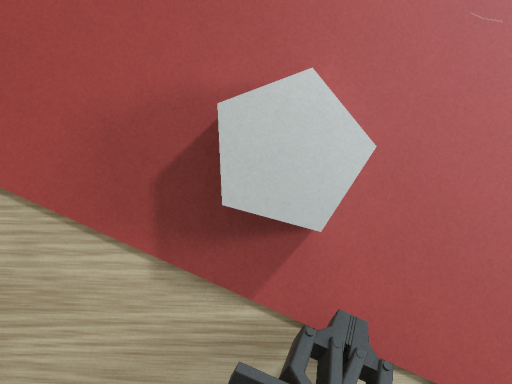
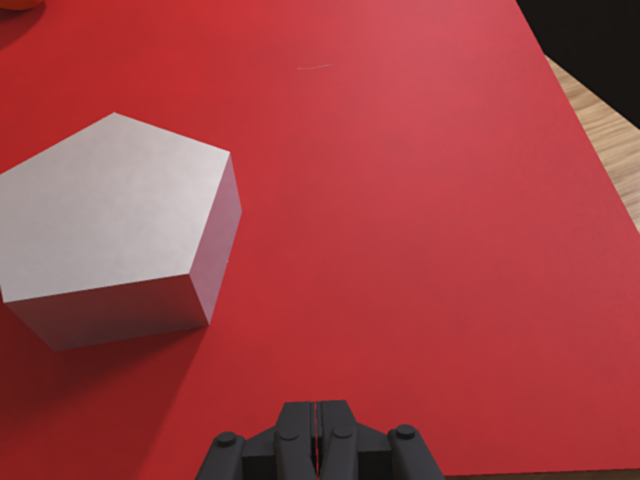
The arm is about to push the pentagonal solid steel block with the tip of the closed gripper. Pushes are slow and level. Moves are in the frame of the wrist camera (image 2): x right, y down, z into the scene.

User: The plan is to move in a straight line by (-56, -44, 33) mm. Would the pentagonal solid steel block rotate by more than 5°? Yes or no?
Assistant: No
